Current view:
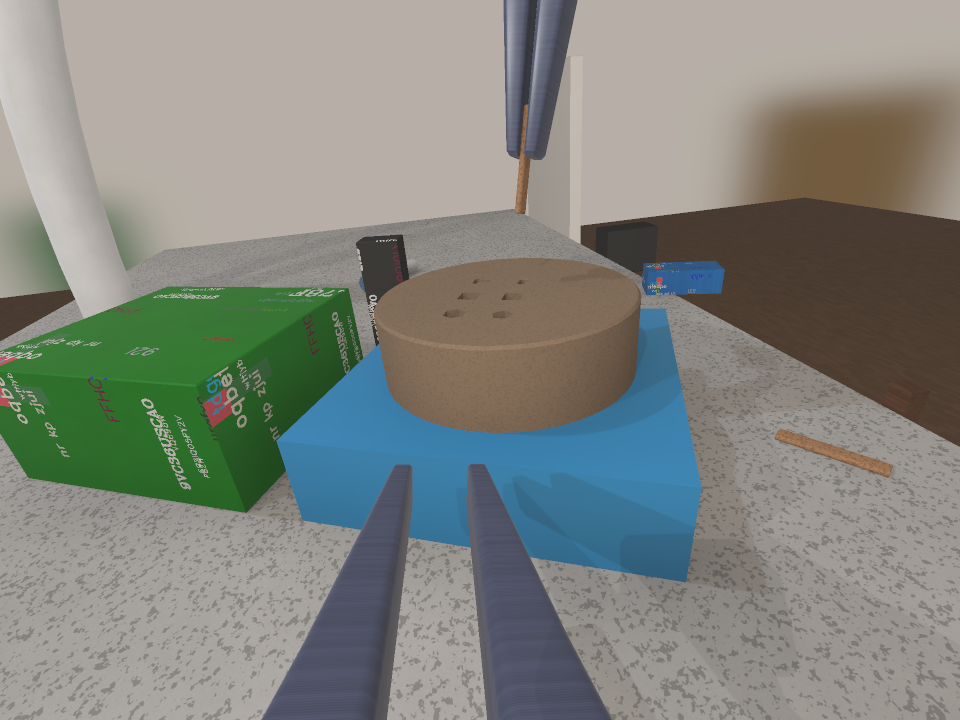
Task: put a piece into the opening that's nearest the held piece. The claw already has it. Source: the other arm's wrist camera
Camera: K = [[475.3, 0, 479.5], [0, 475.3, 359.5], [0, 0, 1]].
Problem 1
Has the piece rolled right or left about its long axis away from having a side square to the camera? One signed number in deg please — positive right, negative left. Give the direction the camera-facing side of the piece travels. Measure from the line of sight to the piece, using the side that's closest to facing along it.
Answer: -21.1
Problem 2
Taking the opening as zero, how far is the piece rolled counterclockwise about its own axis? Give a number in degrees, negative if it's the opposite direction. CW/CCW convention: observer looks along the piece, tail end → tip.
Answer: -10.3
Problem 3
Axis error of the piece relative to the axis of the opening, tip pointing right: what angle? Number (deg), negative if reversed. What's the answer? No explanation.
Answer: -7.9
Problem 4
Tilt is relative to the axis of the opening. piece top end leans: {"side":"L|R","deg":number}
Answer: {"side":"R","deg":7.9}
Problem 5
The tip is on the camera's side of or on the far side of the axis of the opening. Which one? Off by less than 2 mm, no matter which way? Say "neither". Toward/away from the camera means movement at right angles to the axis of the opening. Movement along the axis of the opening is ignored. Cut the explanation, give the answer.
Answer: neither
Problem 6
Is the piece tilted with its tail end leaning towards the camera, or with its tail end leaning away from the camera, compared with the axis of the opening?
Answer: away
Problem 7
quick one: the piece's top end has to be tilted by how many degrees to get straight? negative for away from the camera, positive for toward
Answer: +10.6°
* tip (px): (520, 213)
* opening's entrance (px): (522, 281)
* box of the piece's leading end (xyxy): [514, 212, 525, 213]
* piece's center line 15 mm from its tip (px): (523, 174)
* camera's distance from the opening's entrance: 21.3 cm
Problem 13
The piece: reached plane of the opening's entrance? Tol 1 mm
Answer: no
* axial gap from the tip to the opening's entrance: 29.0 mm
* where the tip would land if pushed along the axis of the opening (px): (522, 281)
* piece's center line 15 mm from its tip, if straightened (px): (518, 174)
